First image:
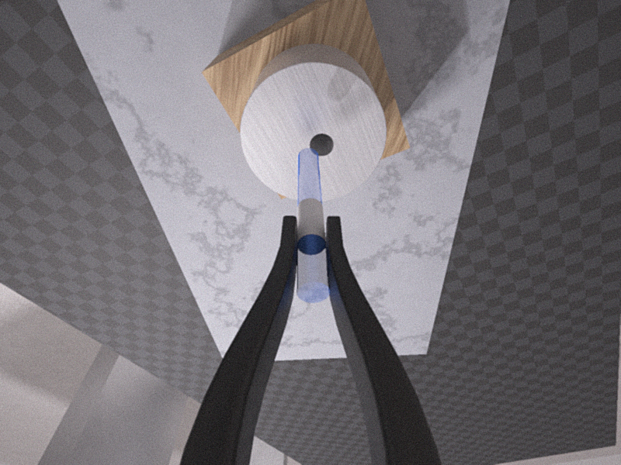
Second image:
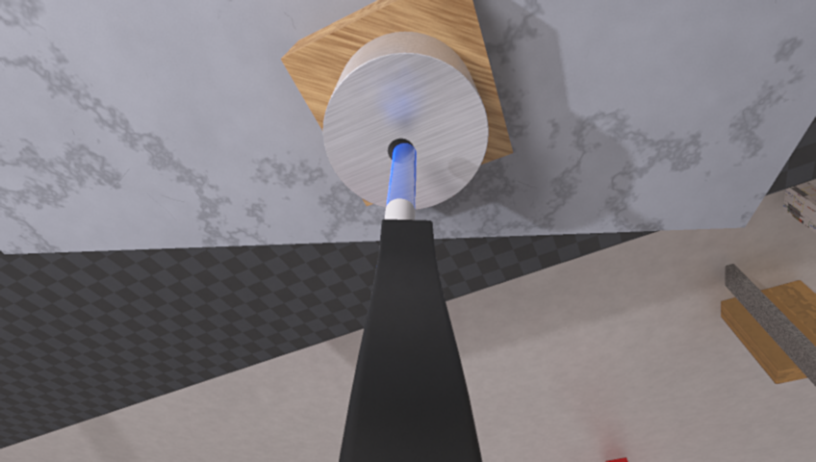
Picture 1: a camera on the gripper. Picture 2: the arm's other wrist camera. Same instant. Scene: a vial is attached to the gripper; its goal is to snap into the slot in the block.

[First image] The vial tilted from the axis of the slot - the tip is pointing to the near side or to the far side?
Near side

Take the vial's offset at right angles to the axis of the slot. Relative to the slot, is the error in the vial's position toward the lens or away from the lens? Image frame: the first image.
Toward the lens
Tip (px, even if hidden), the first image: (308, 156)
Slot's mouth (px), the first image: (321, 145)
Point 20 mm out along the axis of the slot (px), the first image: (322, 161)
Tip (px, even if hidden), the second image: (405, 153)
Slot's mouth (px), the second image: (401, 151)
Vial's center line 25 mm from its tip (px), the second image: (402, 181)
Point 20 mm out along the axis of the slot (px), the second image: (400, 169)
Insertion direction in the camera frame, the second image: [0.00, -0.63, 0.78]
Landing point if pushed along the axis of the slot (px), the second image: (405, 137)
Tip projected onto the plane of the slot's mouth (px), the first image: (308, 142)

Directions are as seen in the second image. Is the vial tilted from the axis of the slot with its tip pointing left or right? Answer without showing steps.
Right
